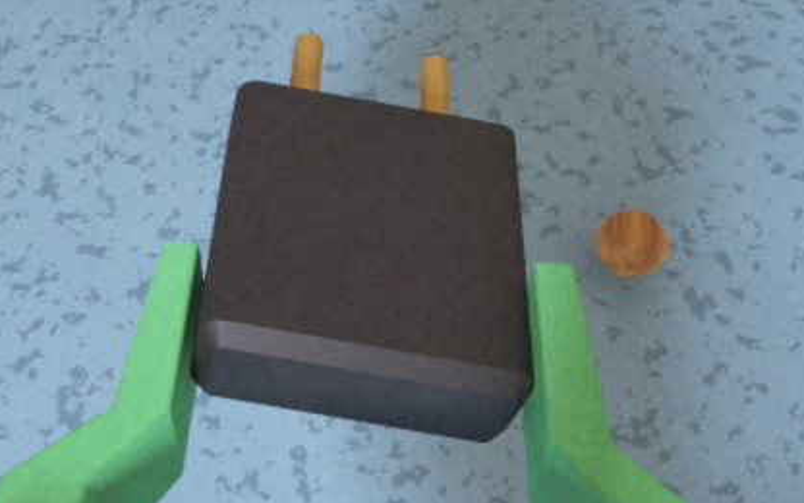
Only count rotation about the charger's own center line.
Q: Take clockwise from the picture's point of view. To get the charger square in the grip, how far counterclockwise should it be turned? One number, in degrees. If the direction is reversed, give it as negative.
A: 11
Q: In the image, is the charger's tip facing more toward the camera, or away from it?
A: away
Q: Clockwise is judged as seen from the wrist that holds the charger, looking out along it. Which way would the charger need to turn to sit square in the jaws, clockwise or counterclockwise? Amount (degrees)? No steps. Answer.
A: counterclockwise, 11 deg
